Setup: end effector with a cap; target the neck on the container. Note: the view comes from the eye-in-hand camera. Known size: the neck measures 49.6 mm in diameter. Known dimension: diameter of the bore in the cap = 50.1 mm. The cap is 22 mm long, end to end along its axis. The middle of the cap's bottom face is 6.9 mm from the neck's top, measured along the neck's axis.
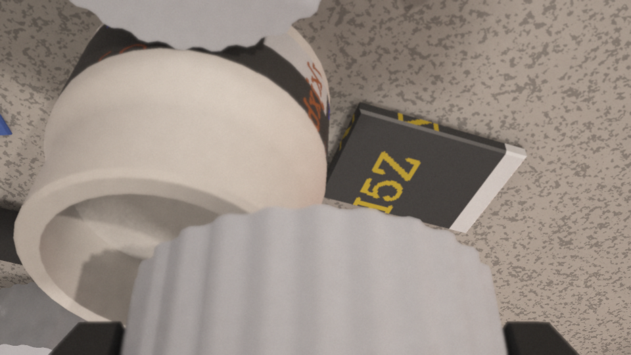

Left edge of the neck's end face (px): (19, 253)

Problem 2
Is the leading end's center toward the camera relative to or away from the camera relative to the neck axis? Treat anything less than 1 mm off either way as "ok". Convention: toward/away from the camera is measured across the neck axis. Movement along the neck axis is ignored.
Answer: Toward

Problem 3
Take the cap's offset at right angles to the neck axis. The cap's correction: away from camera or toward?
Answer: Away from the camera.
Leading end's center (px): (313, 301)
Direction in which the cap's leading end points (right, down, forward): [0.00, -0.80, 0.59]
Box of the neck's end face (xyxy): [17, 178, 297, 344]
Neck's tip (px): (160, 274)

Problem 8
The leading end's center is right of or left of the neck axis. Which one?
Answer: Right
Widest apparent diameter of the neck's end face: 284 px
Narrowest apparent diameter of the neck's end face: 159 px
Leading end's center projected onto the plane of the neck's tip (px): (315, 266)

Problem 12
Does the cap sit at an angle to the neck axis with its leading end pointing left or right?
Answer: Left
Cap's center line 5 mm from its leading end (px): (313, 331)

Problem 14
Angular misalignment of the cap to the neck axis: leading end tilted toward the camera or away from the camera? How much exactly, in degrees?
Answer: Toward, 8°

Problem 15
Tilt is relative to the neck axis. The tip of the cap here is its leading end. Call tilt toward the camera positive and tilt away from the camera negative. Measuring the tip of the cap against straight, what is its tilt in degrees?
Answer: +8°
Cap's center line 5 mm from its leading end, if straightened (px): (312, 329)
